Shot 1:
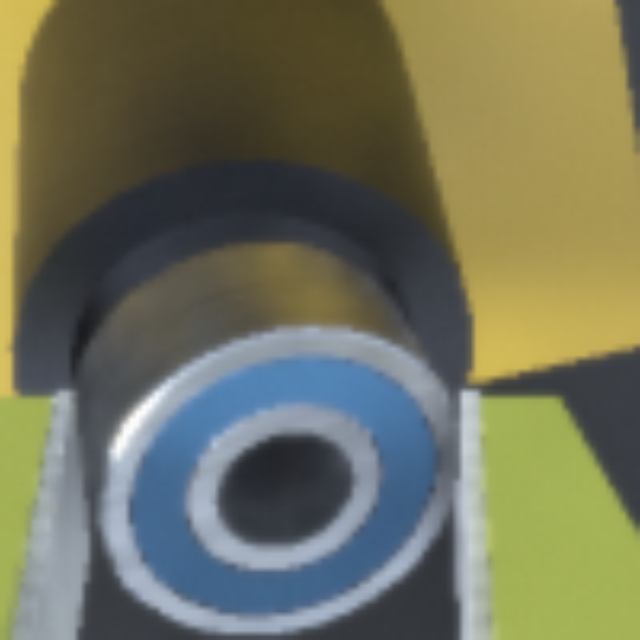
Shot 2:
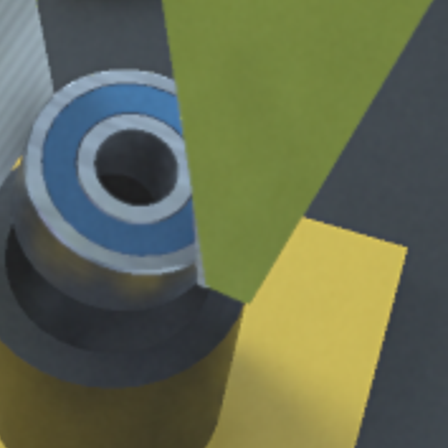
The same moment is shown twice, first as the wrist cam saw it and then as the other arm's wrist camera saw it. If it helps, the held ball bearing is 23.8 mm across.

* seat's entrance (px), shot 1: (243, 361)
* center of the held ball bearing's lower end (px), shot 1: (243, 397)
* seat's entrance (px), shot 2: (109, 256)
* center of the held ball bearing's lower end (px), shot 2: (117, 210)
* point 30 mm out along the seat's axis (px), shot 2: (116, 112)
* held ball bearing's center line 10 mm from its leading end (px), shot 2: (135, 170)
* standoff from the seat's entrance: 7.1 mm
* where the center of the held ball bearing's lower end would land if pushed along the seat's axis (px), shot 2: (115, 240)
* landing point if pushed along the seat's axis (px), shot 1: (237, 337)
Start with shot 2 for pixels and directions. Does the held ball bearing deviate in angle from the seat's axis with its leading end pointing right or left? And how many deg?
left, 10 deg
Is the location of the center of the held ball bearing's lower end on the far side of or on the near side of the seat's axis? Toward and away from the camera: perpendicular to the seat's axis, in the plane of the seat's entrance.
far side
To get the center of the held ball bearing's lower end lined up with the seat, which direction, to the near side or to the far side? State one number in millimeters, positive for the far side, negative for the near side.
-2.0
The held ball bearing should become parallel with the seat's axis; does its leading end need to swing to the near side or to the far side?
near side
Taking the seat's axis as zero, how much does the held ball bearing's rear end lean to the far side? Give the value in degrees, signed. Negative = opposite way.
-4
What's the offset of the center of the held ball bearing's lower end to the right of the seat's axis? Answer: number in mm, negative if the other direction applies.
+0.6
